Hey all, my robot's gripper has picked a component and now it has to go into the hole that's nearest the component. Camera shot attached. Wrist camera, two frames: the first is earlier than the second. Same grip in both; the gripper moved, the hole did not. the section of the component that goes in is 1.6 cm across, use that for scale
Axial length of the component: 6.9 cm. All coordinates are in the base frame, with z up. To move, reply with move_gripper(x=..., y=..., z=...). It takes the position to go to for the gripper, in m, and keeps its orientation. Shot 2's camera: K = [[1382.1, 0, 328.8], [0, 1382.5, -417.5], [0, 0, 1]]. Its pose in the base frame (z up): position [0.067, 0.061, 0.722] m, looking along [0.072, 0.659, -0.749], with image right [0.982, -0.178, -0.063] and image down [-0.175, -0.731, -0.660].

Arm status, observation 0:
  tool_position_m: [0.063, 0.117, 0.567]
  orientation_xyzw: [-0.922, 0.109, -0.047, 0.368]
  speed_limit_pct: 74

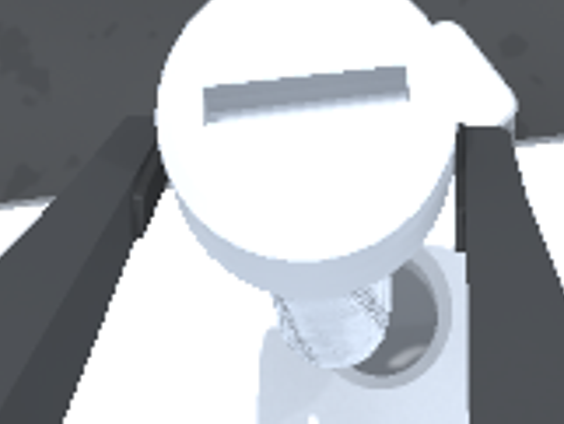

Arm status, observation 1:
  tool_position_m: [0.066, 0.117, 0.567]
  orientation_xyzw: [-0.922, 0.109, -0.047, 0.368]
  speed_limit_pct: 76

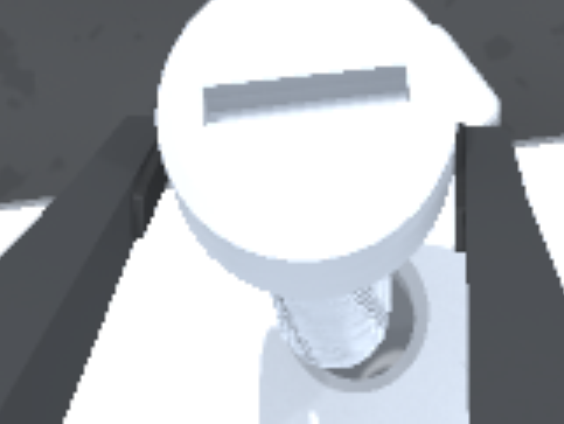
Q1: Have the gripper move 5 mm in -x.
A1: move_gripper(x=0.061, y=0.117, z=0.567)
